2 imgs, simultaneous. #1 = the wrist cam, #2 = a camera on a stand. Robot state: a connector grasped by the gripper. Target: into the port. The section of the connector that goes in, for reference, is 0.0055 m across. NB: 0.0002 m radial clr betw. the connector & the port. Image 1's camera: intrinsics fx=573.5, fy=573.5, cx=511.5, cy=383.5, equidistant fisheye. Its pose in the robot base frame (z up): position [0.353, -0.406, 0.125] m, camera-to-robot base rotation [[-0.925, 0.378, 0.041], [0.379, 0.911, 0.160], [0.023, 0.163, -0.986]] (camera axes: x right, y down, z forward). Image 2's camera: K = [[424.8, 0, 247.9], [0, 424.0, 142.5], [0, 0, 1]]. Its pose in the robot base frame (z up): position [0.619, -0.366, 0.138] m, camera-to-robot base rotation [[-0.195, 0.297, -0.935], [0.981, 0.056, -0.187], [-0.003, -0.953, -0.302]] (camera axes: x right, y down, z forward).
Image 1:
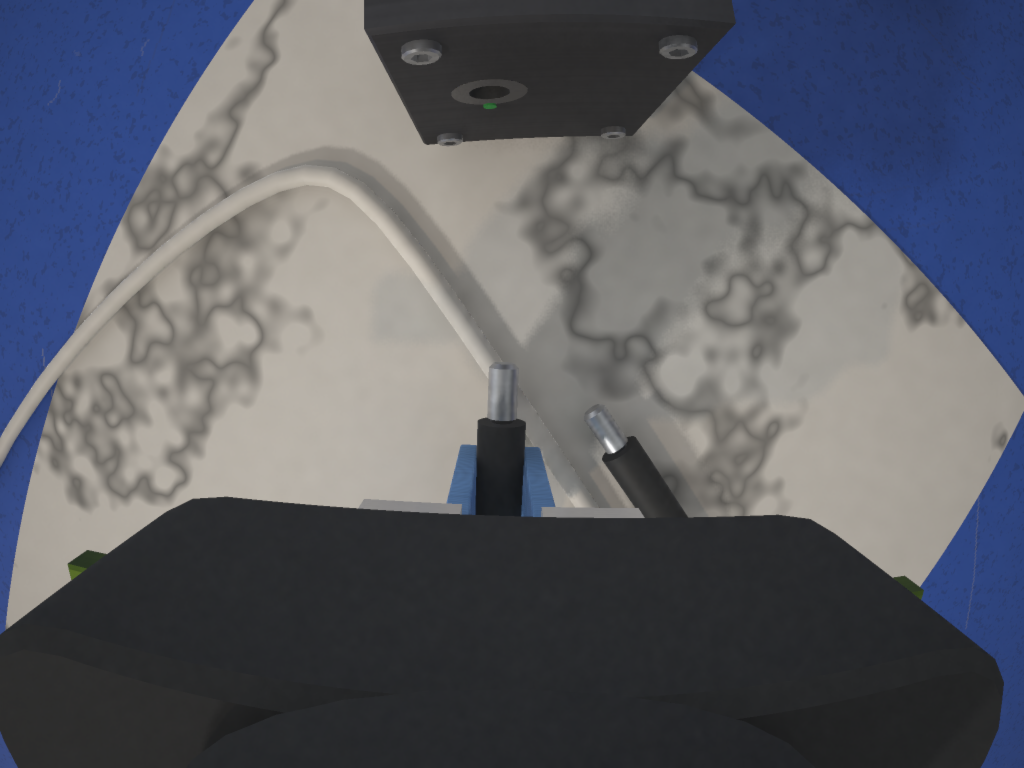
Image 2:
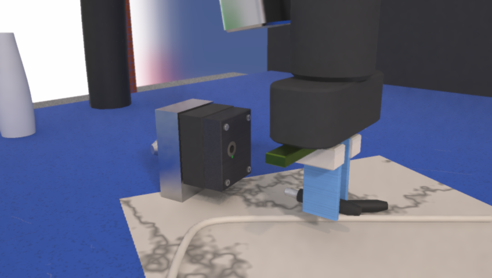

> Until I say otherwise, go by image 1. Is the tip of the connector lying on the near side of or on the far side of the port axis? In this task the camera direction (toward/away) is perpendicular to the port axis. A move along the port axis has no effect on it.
Far side
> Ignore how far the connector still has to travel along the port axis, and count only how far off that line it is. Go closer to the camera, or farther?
Closer.
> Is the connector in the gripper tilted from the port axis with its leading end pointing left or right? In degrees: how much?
6° right
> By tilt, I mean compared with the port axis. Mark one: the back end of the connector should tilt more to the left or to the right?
right
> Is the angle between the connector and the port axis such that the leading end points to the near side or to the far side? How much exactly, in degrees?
0°
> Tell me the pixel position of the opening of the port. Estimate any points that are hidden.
(489,92)
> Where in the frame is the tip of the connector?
(504,363)
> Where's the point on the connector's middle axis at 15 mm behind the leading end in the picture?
(500,442)
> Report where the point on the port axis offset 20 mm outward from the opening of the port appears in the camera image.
(497,225)
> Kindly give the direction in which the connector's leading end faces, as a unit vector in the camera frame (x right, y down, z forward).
[0.04, -0.99, -0.15]
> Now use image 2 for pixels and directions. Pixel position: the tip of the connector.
(285,191)
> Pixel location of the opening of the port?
(231,149)
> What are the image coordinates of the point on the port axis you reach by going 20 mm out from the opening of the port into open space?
(256,153)
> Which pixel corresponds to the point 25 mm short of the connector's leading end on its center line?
(319,200)
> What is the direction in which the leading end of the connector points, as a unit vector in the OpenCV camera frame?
[-0.81, -0.17, 0.56]
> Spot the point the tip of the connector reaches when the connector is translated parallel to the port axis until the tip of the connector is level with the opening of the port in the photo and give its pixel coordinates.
(232,179)
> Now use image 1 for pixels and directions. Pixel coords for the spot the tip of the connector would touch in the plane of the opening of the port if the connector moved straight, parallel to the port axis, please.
(489,133)
